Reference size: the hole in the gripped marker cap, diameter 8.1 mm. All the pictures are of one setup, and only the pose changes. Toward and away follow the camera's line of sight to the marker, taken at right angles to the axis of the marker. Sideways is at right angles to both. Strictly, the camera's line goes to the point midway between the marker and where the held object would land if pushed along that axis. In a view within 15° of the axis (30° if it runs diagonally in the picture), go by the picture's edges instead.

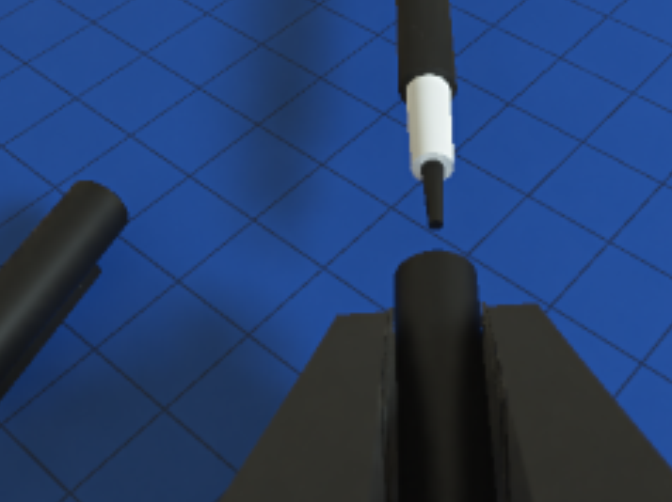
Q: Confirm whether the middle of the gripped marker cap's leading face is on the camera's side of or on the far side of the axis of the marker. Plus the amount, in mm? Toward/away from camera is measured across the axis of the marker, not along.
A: camera's side, 5 mm
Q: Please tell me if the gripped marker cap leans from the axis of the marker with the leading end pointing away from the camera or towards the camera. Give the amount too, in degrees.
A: 0 degrees
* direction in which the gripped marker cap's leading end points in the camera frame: [-0.05, -0.60, 0.80]
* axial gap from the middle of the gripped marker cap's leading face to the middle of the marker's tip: 13 mm

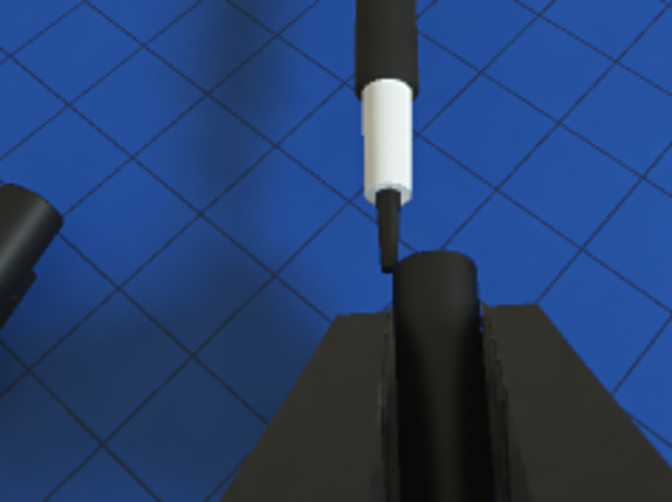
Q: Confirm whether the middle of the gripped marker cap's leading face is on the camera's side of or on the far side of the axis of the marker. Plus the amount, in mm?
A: camera's side, 2 mm
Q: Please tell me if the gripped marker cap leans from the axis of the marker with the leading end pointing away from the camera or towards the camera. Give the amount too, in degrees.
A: towards, 2 degrees
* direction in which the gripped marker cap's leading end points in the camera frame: [-0.06, -0.78, 0.63]
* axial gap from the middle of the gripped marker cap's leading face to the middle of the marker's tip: 1 mm

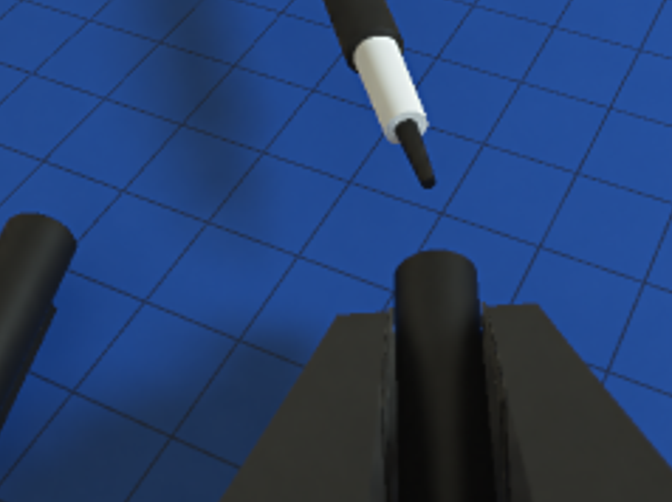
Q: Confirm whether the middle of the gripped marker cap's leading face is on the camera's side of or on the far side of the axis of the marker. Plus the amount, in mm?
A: far side, 3 mm
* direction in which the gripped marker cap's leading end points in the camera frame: [-0.05, -0.63, 0.77]
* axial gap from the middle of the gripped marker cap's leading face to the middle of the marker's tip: 12 mm

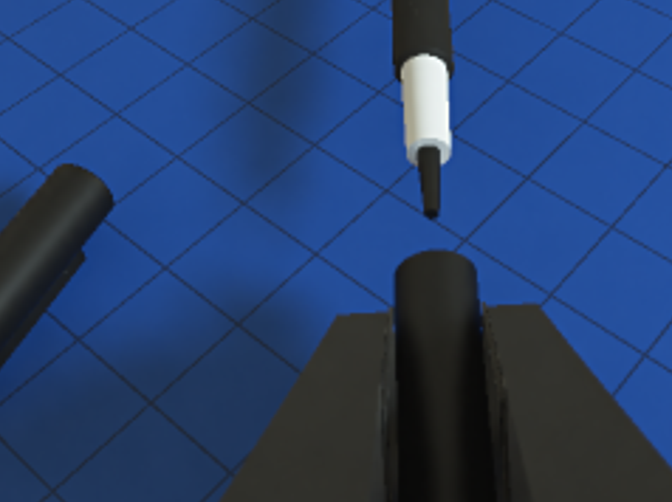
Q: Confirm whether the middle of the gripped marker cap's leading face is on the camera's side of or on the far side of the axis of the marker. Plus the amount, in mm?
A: 0 mm
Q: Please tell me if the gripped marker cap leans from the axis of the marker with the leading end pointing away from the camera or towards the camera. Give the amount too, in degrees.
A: 0 degrees
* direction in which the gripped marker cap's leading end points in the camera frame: [-0.05, -0.63, 0.77]
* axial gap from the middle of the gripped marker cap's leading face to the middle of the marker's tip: 10 mm

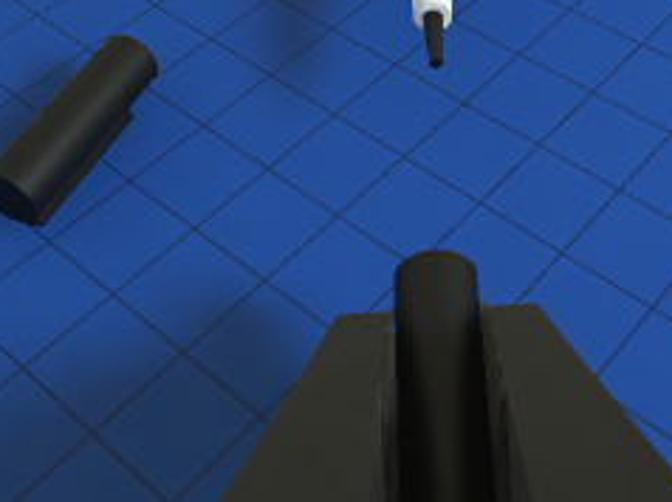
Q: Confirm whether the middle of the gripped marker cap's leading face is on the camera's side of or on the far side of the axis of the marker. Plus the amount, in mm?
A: camera's side, 2 mm
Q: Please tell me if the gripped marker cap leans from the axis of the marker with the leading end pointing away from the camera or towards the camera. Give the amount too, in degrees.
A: 0 degrees
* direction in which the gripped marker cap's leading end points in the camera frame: [-0.05, -0.63, 0.77]
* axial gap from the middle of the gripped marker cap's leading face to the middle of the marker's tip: 42 mm

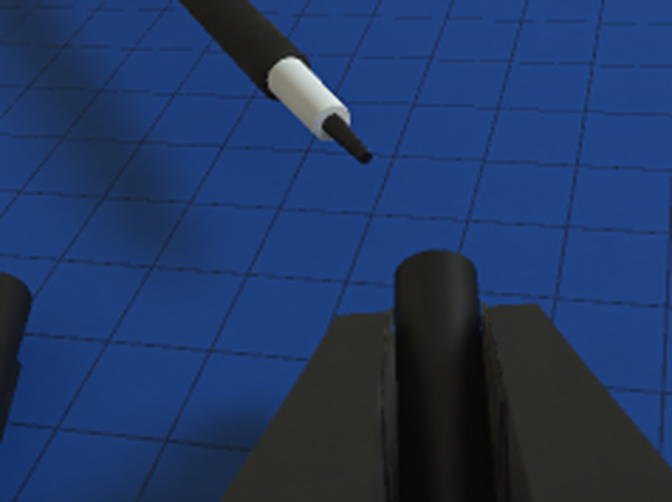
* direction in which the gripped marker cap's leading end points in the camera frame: [-0.05, -0.63, 0.77]
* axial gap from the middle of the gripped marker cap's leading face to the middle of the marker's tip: 27 mm

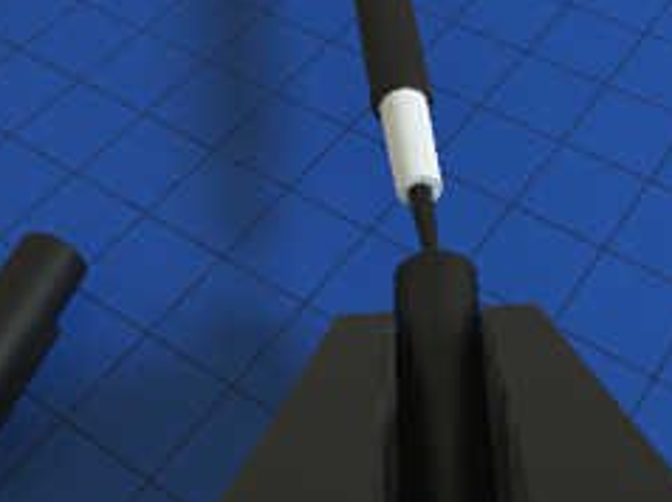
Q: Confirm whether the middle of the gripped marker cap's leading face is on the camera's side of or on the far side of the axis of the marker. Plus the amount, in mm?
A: 0 mm
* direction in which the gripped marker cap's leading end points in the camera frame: [-0.05, -0.63, 0.77]
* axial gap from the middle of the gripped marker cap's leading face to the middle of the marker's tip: 3 mm

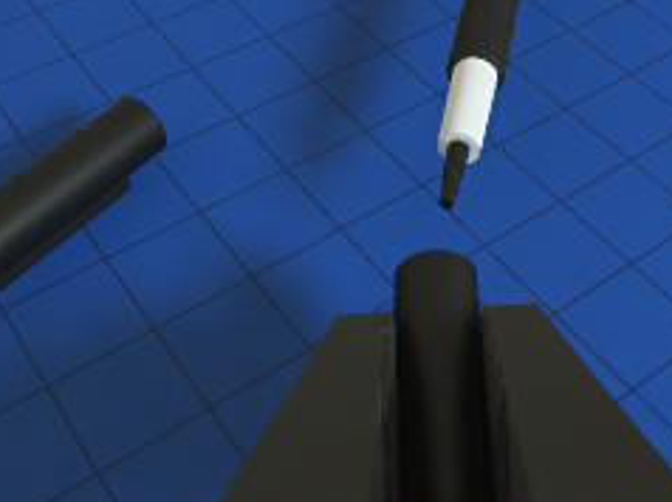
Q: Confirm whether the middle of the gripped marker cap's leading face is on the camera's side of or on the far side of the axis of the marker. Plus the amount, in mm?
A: camera's side, 2 mm
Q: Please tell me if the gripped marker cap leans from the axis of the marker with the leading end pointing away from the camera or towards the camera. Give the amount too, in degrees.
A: towards, 1 degree
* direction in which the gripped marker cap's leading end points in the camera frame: [-0.05, -0.63, 0.77]
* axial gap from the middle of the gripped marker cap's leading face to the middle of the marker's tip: 14 mm
